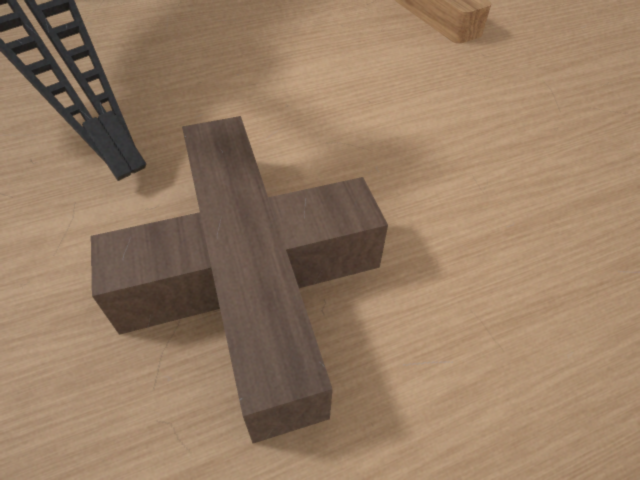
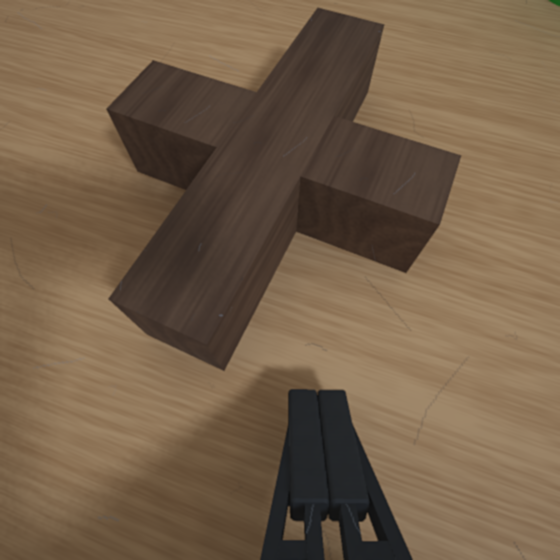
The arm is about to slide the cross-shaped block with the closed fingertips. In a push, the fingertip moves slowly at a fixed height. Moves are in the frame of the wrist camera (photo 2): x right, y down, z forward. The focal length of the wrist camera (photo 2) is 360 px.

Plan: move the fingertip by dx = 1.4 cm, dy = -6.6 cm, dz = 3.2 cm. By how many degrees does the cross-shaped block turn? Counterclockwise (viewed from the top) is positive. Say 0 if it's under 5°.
17

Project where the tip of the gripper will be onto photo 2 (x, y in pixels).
[345, 186]

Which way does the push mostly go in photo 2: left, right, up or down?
up

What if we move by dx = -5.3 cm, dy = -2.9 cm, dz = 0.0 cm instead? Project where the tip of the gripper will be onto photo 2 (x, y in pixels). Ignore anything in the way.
[122, 291]

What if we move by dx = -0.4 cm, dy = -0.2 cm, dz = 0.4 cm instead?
[299, 386]

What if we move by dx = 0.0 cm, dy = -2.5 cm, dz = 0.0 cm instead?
[316, 305]
